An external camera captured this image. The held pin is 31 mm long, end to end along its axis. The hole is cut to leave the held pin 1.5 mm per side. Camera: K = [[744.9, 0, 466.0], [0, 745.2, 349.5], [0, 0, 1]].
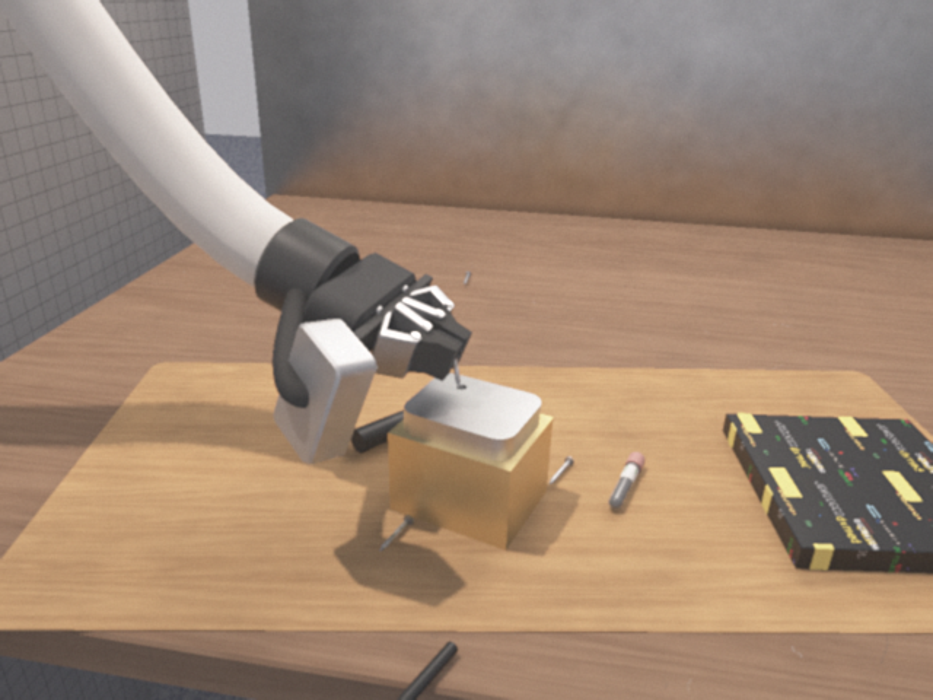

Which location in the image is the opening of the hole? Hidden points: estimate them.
(461, 387)

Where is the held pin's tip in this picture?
(458, 387)

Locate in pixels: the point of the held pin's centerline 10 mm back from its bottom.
(456, 373)

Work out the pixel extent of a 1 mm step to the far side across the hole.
0.8

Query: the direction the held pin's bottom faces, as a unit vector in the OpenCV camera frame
[0.12, 0.86, 0.50]

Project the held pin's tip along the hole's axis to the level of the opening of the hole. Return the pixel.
(458, 392)

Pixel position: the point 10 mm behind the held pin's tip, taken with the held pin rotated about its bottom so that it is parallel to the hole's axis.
(459, 373)

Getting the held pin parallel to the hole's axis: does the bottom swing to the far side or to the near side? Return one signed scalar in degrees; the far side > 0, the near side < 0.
-4

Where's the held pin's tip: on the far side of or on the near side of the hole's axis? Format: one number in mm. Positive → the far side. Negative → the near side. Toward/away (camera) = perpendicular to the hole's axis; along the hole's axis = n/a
-7

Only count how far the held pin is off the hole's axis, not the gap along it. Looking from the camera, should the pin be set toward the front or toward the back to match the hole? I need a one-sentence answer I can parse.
It should be set toward the back.
